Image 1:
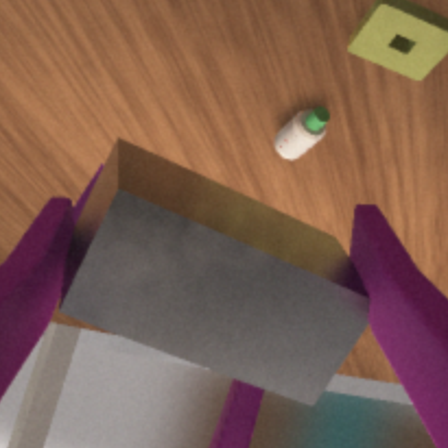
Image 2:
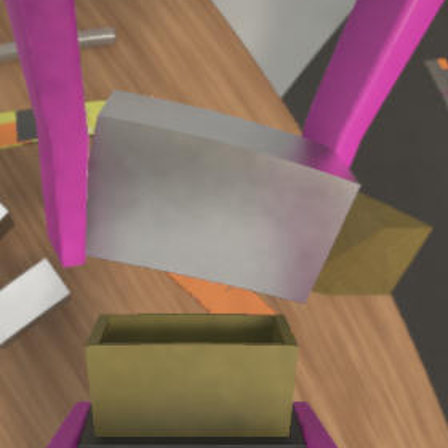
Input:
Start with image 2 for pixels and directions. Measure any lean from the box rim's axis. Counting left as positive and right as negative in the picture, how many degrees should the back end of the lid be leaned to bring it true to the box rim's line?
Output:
15°

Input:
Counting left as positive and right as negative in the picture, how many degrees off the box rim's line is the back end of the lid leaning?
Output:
-15°

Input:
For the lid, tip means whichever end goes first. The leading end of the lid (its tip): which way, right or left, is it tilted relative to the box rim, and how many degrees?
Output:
Left, 15°

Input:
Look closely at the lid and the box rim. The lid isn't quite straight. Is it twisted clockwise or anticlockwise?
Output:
anticlockwise

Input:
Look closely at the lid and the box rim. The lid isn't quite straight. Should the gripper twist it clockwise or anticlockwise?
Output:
clockwise

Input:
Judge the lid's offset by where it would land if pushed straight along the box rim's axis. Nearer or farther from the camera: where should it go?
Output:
nearer

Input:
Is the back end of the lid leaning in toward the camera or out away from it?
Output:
toward

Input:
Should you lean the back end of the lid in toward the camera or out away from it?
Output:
away

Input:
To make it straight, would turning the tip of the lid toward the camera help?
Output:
Yes

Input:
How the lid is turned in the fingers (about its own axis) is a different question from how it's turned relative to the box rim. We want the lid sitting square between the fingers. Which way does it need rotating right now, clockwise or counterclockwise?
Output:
It needs rotating counterclockwise, by 27°.

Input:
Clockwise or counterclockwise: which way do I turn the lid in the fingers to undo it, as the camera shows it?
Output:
counterclockwise

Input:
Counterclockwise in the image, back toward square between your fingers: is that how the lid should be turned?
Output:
Yes
